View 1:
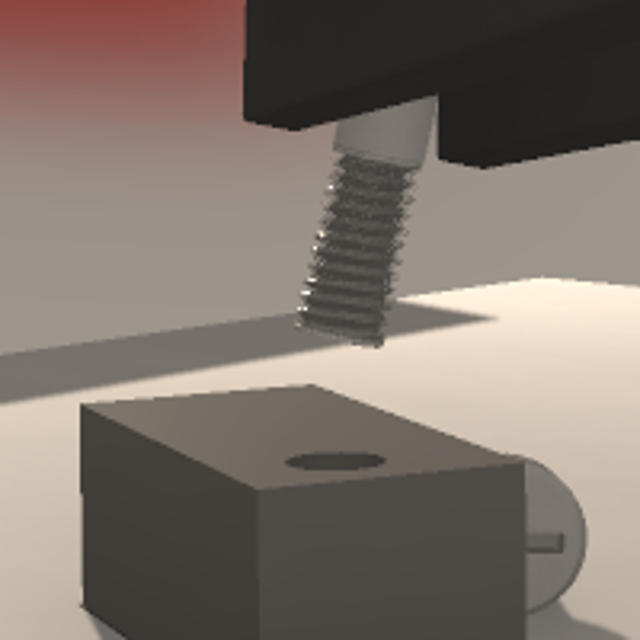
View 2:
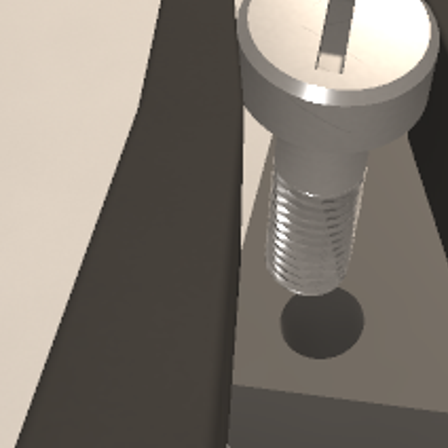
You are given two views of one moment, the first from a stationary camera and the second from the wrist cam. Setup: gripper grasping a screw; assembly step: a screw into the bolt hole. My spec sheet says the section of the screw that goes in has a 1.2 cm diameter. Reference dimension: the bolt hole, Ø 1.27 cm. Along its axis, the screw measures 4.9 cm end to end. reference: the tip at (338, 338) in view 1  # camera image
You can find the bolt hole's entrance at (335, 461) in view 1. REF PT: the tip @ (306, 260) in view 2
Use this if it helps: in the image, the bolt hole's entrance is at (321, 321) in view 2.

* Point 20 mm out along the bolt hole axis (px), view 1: (333, 302)
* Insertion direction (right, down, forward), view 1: [0.01, 1.00, 0.05]
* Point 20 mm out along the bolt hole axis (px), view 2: (302, 235)
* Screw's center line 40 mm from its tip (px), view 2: (331, 71)
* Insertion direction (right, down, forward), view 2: [0.21, 0.79, 0.57]
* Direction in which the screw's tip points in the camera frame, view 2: [0.00, 0.75, 0.66]
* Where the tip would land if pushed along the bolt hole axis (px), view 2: (322, 325)
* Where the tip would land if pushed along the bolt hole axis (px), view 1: (339, 462)
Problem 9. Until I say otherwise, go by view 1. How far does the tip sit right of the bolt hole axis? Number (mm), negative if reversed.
0
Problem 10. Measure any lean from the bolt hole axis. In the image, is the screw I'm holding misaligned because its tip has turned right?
No
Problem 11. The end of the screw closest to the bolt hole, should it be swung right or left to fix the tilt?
It should be swung right.
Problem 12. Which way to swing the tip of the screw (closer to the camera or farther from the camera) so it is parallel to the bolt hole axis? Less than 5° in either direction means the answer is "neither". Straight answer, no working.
neither
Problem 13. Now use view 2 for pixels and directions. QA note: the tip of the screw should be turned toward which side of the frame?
Right
